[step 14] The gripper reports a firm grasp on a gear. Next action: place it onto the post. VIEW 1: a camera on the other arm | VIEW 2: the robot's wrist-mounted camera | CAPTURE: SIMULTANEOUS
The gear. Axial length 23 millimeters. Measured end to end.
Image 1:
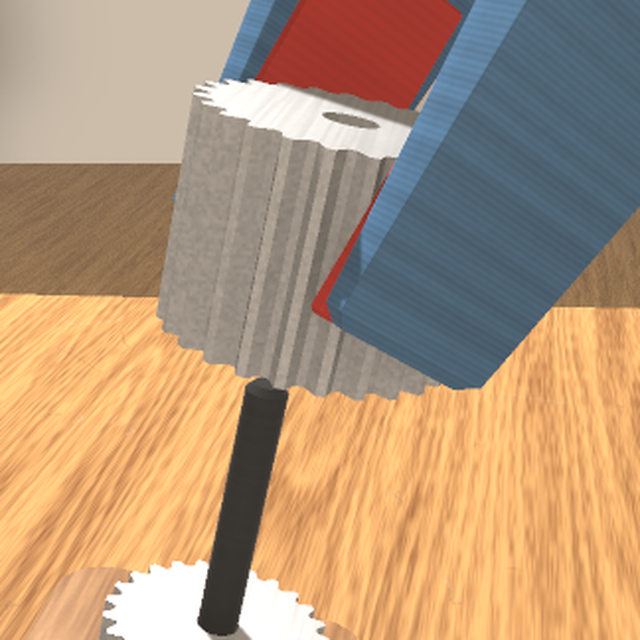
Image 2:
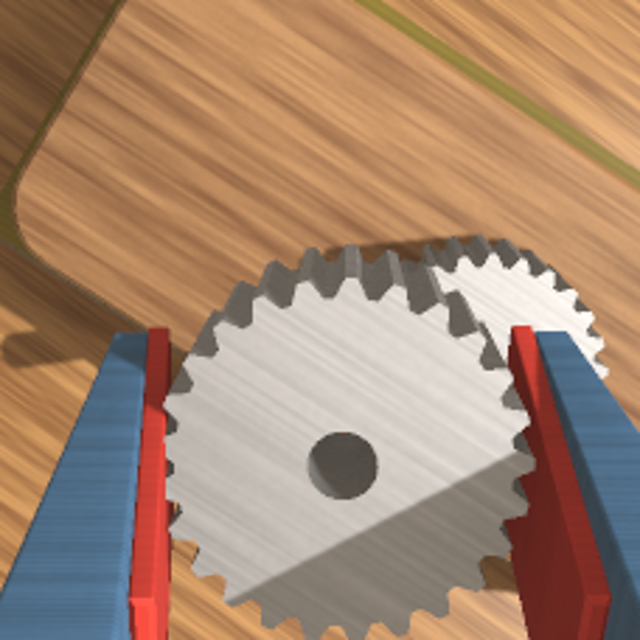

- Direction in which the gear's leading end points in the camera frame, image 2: [0.07, -0.22, 0.97]
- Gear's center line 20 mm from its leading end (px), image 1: (345, 146)
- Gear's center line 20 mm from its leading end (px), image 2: (342, 457)
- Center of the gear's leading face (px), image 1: (303, 335)
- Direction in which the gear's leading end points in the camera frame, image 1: [-0.19, 0.90, 0.40]
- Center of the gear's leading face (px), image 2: (343, 404)
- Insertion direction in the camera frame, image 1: [-0.19, 0.90, 0.40]
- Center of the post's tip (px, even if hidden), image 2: (515, 442)
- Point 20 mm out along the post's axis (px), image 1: (301, 228)
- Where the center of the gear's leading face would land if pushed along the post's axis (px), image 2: (343, 374)
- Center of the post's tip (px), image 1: (268, 383)
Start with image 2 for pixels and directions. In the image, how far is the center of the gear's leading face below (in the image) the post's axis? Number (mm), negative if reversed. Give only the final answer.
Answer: -7.1
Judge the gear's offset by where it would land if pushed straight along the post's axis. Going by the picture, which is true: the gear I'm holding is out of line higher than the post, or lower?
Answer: higher
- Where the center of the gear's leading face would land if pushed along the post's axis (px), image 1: (276, 455)
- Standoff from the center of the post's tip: 14.2 mm
